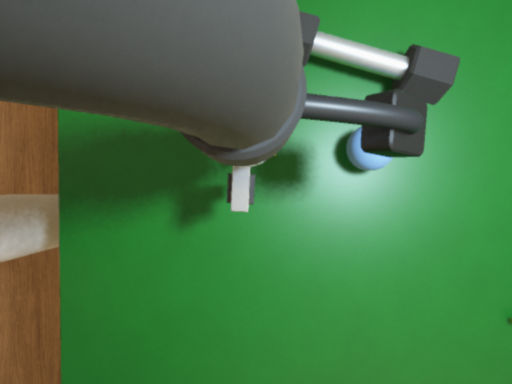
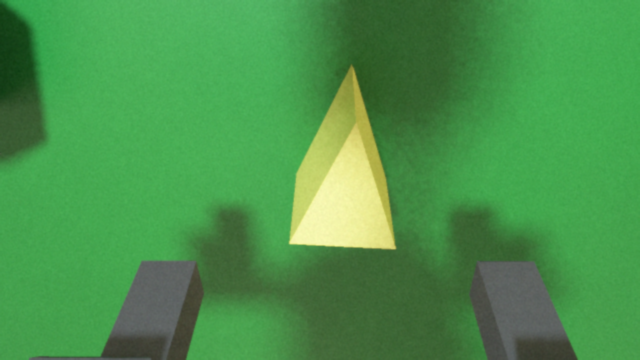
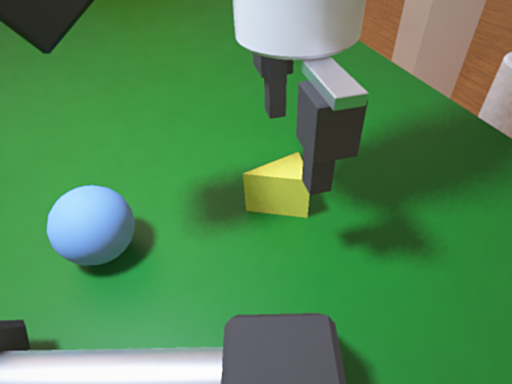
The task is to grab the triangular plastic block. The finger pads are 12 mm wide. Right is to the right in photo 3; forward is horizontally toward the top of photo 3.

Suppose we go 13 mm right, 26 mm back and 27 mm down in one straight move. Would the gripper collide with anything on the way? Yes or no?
Yes
